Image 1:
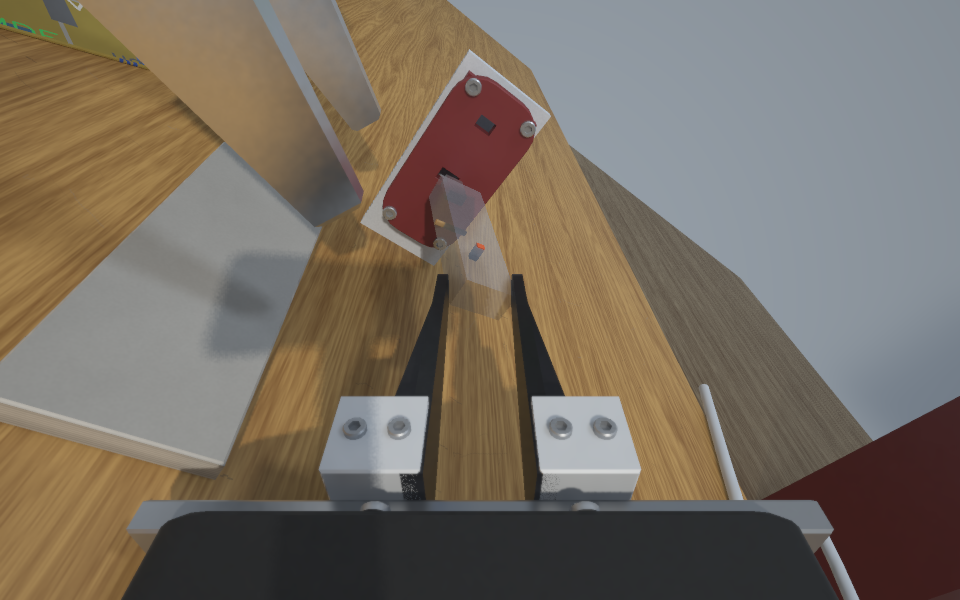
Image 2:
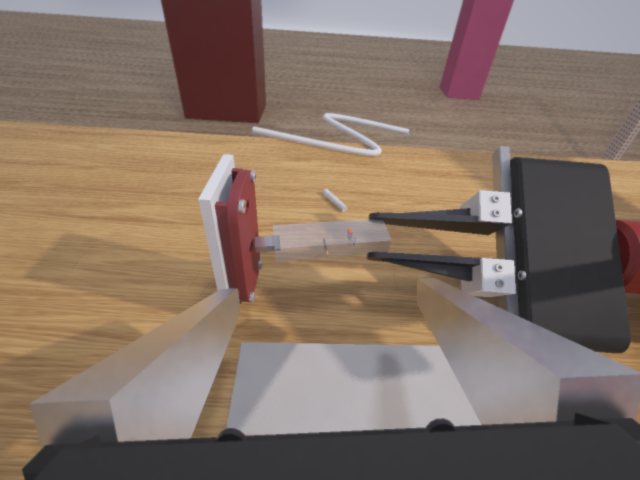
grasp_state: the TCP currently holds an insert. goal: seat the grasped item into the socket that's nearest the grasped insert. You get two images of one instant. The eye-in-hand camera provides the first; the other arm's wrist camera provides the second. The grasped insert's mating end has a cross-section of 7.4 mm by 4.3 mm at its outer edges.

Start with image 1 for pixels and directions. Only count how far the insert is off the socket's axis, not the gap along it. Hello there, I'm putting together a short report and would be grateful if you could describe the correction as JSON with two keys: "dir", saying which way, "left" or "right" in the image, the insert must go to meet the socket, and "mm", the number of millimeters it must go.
{"dir": "left", "mm": 2}

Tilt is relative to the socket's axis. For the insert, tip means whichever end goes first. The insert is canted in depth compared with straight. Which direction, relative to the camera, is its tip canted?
Toward the camera

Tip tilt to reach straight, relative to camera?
5° away from the camera.

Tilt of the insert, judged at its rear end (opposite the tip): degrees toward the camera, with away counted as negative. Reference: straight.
-5°

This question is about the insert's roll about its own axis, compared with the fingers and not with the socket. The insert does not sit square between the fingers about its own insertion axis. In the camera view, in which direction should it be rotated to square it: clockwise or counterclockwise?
Counterclockwise

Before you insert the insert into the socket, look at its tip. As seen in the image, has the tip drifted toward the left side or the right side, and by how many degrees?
The left side, 11 degrees

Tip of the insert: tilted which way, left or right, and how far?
11° to the left

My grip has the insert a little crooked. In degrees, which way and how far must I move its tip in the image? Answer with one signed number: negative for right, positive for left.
-11°

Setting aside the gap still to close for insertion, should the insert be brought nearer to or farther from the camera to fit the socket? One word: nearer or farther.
nearer

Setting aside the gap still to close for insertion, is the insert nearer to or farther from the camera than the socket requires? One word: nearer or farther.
farther

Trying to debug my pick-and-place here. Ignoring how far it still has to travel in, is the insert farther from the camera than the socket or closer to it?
Farther

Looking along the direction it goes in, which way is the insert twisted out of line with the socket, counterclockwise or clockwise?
It's twisted 5° counterclockwise out of line.

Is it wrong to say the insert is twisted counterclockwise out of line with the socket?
No
